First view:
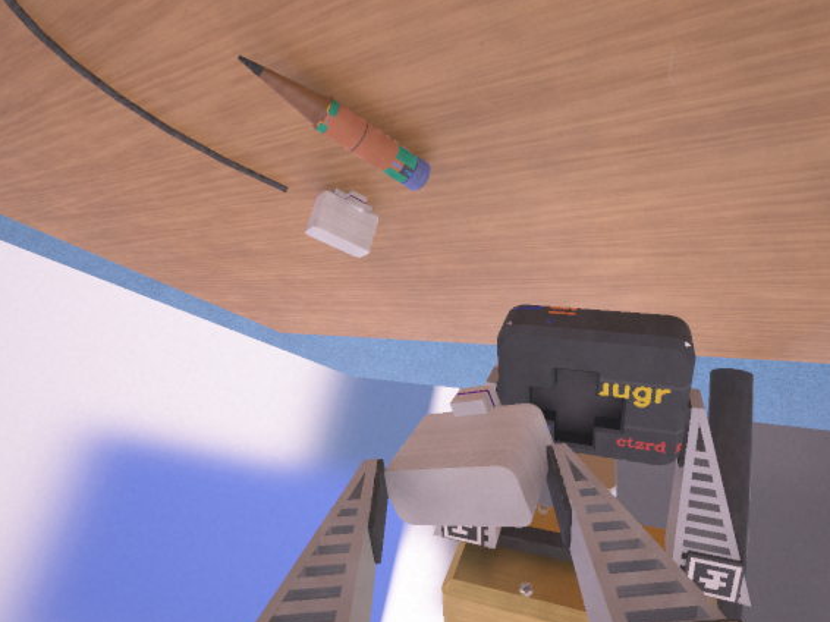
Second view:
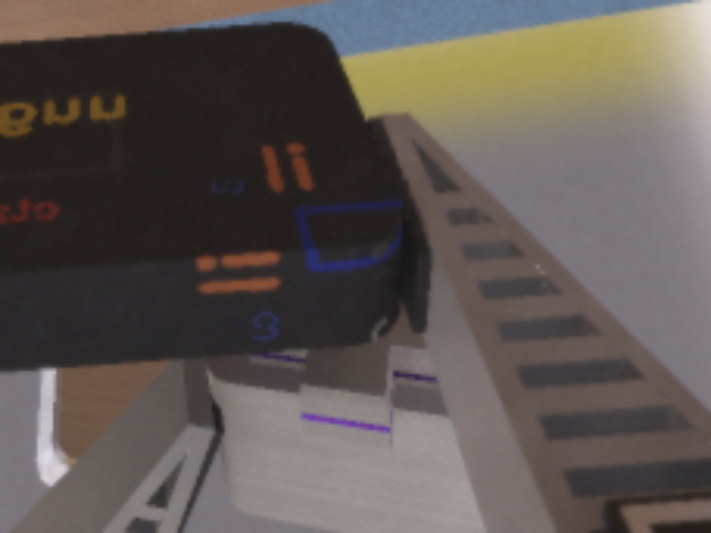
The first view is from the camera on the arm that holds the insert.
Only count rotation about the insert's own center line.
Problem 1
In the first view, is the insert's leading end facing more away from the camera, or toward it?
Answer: Away

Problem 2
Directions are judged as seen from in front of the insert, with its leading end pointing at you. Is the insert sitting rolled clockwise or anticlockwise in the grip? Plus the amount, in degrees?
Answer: Clockwise, 19°
